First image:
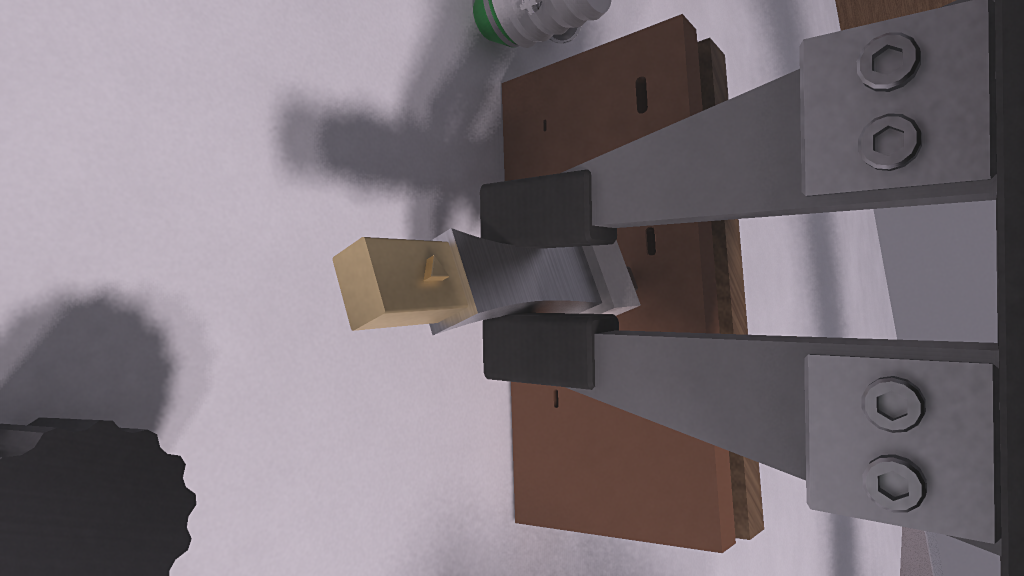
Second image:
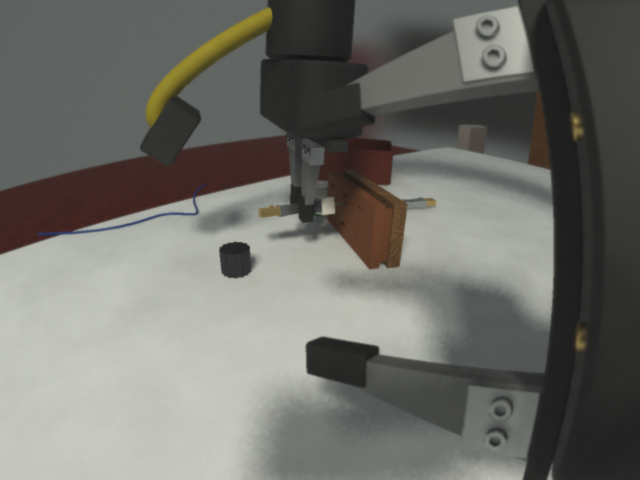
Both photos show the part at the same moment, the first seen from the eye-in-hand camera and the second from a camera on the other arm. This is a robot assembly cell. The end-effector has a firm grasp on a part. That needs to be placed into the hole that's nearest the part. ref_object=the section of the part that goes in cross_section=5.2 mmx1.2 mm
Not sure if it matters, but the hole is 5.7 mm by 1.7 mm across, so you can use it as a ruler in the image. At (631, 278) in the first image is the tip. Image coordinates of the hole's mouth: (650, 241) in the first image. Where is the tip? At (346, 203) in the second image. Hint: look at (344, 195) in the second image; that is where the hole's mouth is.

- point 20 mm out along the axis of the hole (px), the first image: (602, 224)
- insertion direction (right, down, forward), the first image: [0.60, 0.09, 0.79]
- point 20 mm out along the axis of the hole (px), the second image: (320, 196)
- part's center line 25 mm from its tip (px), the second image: (317, 206)
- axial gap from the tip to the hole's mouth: 0.4 mm
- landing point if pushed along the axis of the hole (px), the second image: (347, 203)
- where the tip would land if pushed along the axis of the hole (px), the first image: (632, 279)
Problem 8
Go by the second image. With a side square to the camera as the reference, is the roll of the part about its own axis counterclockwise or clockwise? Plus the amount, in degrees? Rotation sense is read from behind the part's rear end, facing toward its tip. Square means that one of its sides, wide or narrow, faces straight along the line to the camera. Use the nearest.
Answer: Can't tell exactly from this view: somewhere between 30° clockwise and 40° counterclockwise. I'd look again from closer, or from another side.
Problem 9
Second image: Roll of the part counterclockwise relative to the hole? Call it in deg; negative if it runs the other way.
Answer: 15
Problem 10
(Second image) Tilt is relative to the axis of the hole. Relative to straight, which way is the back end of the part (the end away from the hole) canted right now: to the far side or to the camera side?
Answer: Camera side
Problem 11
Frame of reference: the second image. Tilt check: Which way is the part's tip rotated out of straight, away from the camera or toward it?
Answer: The tip is rotated 6° away from the camera.
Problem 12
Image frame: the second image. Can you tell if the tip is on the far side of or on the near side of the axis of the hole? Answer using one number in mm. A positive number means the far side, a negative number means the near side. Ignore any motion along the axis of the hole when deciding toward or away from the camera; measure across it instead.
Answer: -5.4
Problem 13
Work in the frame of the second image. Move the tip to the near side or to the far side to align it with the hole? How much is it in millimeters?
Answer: 5.4 mm to the far side
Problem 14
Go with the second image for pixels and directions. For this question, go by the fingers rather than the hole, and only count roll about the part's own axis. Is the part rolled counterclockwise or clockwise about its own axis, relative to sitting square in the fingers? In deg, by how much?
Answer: 21° counterclockwise
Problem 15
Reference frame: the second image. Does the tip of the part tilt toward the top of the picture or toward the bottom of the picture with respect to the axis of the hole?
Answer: up
